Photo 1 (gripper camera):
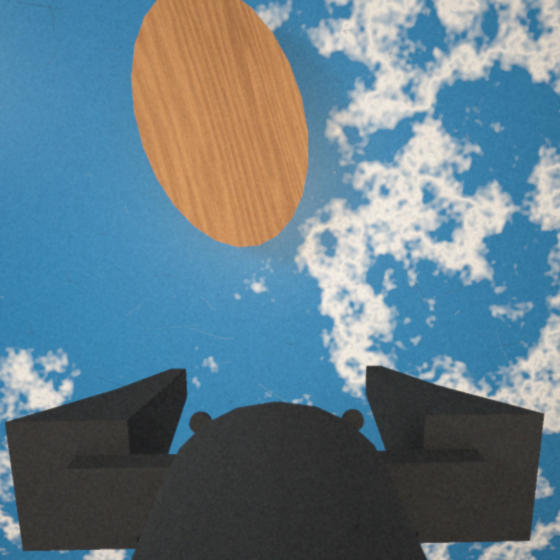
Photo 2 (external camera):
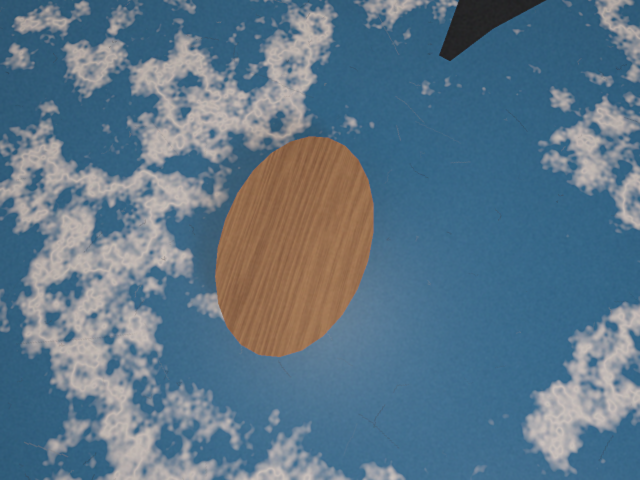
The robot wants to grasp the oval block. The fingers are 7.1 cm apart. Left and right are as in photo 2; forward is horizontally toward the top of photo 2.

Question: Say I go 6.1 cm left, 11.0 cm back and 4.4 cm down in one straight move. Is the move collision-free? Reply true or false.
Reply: false
